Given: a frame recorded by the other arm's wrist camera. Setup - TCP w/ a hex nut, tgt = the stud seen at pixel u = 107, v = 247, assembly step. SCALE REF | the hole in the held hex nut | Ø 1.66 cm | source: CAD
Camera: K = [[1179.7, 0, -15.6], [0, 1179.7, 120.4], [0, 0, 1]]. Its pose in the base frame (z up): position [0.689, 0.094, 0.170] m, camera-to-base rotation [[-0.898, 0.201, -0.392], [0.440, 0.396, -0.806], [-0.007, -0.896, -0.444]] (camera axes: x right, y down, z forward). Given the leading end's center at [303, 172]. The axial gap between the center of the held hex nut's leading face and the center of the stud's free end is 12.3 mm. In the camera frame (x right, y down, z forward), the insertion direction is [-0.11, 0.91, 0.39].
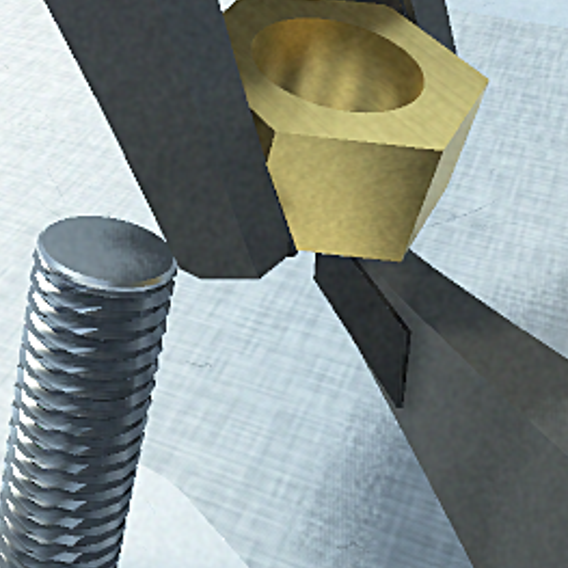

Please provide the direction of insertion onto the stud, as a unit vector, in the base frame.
[0.13, 0.00, -0.99]

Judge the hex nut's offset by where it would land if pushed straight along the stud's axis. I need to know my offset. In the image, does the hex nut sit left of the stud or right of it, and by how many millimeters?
Right of it, 18.5 mm

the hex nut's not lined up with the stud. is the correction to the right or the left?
to the left

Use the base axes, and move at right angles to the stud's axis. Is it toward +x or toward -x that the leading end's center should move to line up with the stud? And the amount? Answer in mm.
+x, 15.4 mm

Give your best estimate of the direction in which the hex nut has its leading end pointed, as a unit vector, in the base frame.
[0.00, -0.19, -0.98]

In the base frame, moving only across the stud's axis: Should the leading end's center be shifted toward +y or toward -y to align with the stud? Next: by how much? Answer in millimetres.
-y, 10.3 mm

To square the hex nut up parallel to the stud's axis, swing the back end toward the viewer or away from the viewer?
Away

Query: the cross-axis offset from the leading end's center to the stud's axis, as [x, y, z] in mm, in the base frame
[15.4, -10.3, 2.0]
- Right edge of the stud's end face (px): [173, 261]
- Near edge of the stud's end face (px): [96, 278]
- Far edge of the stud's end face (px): [117, 218]
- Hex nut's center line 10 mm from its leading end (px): [327, 93]
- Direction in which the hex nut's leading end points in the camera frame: [-0.08, 0.81, 0.59]
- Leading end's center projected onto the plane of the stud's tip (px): [279, 274]
